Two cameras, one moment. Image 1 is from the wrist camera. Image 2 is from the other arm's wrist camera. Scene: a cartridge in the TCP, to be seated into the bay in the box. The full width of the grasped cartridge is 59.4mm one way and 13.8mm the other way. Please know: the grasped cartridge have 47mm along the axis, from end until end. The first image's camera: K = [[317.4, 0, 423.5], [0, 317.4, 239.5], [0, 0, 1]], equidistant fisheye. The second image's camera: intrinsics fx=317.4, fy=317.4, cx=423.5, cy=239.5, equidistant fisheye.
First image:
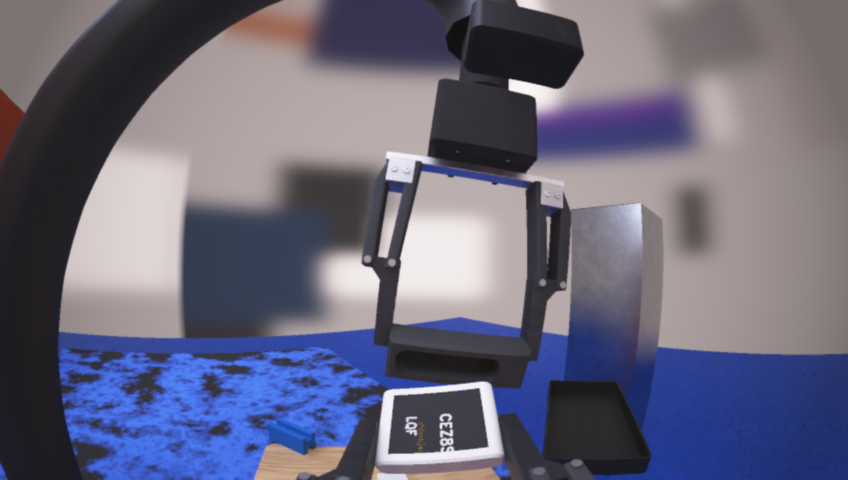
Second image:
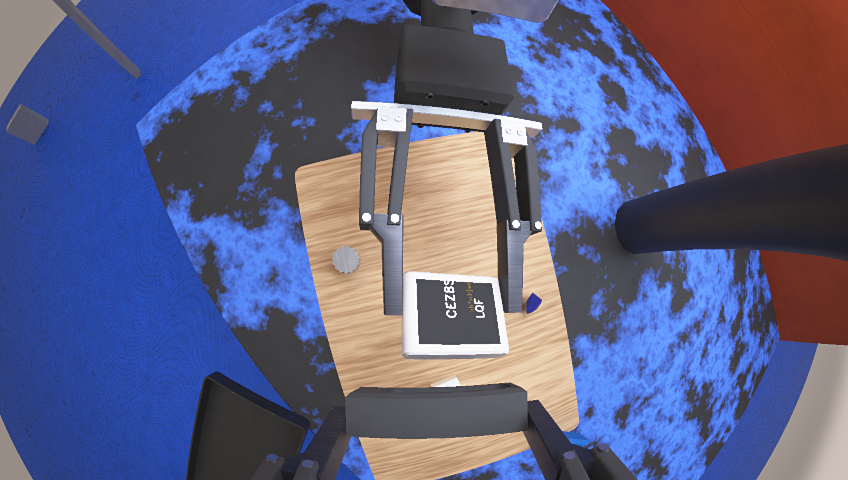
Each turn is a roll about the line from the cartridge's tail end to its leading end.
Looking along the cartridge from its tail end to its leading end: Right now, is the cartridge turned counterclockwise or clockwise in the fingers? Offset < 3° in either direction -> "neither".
Counterclockwise
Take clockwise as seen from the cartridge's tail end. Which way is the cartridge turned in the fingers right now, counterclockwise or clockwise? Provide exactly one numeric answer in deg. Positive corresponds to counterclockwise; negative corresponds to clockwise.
5
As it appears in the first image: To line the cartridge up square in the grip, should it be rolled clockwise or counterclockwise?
Clockwise
